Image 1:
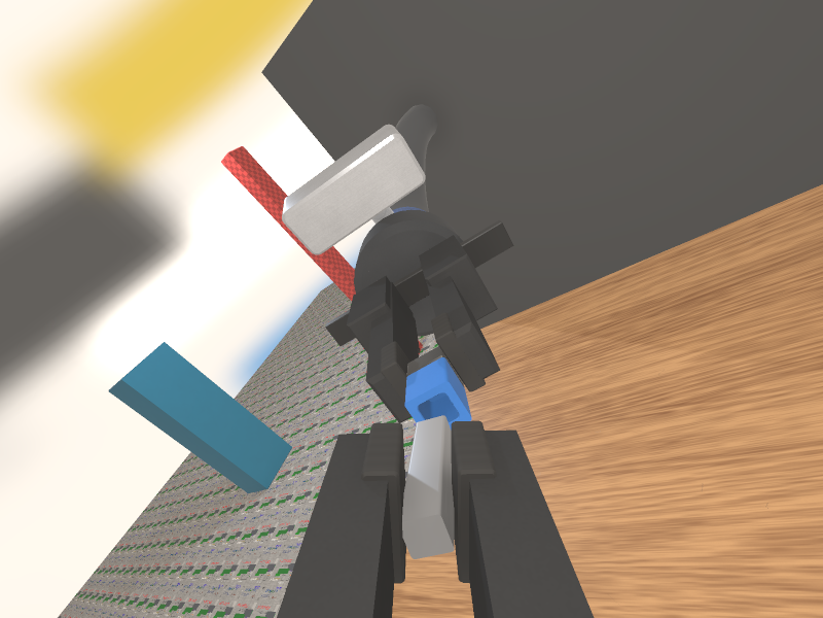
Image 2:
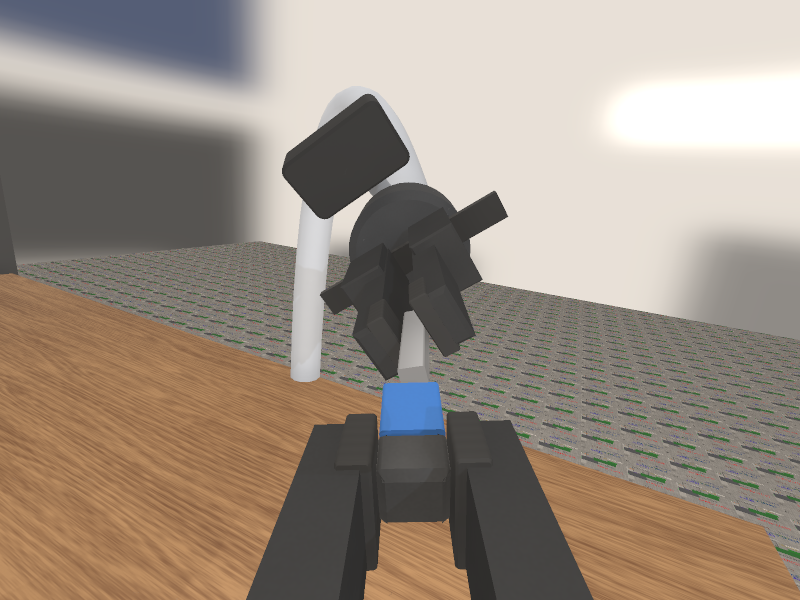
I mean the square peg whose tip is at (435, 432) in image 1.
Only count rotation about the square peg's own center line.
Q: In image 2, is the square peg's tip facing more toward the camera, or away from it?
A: toward
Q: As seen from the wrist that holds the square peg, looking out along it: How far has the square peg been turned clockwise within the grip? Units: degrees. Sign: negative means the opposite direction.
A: -18
